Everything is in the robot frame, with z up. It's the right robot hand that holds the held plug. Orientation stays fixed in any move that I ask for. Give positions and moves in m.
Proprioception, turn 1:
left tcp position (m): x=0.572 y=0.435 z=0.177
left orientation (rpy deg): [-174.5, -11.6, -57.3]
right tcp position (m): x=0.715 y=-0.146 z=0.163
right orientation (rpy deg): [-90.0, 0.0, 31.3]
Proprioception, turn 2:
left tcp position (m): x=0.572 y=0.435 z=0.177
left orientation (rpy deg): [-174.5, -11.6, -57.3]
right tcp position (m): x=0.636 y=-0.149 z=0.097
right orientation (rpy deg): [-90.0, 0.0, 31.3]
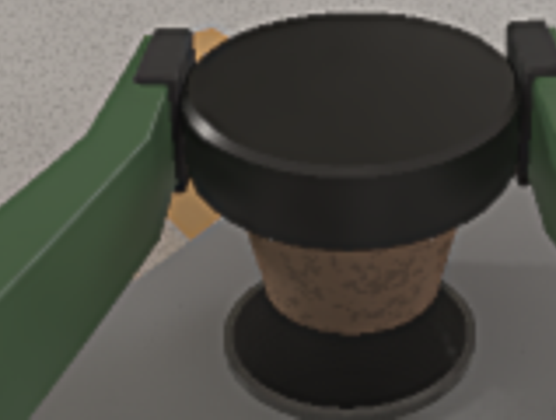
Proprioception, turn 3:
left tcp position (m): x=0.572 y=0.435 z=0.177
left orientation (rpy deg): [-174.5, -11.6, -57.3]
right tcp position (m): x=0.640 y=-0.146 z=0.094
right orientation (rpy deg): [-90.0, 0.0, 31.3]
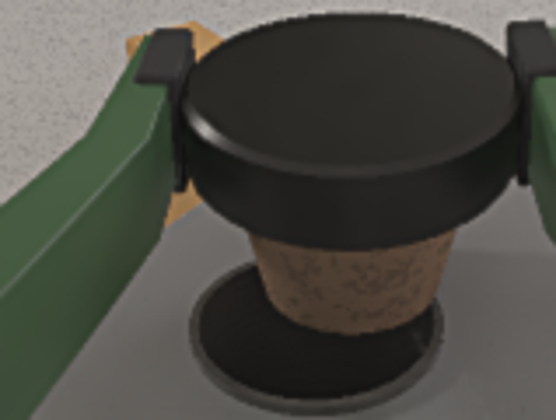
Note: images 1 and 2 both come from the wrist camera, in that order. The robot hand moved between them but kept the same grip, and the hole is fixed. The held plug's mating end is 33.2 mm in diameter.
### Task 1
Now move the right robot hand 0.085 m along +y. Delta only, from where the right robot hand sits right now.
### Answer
x=0.000 y=0.085 z=0.000
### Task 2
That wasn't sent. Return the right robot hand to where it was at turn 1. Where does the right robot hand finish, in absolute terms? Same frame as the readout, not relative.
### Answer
x=0.715 y=-0.146 z=0.163
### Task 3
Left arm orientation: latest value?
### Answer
[-174.5, -11.6, -57.3]
